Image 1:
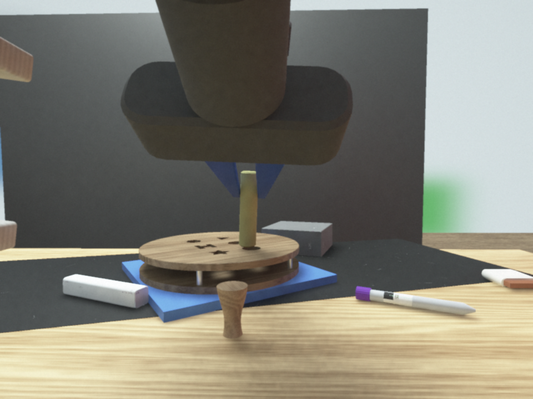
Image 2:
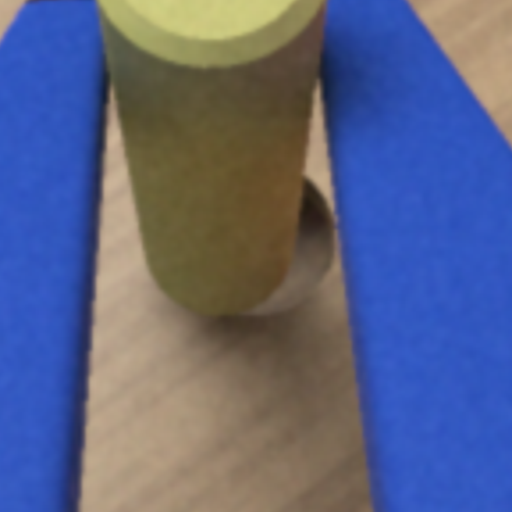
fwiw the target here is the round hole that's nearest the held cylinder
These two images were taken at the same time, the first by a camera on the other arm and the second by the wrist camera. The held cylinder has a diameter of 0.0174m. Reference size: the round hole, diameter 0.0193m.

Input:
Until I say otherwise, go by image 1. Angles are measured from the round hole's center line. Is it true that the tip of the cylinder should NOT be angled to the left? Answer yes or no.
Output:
yes
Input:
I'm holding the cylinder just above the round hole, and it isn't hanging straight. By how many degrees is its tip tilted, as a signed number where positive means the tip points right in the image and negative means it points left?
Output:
-2°
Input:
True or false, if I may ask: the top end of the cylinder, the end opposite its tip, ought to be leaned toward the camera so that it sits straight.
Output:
False
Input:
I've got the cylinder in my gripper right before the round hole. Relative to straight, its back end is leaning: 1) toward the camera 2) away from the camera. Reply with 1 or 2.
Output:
1
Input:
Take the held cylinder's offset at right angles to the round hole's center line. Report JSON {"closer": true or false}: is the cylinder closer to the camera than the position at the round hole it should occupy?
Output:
{"closer": true}
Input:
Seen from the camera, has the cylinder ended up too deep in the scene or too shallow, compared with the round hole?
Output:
Too shallow
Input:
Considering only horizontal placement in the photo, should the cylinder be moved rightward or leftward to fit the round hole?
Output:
It should be moved rightward.
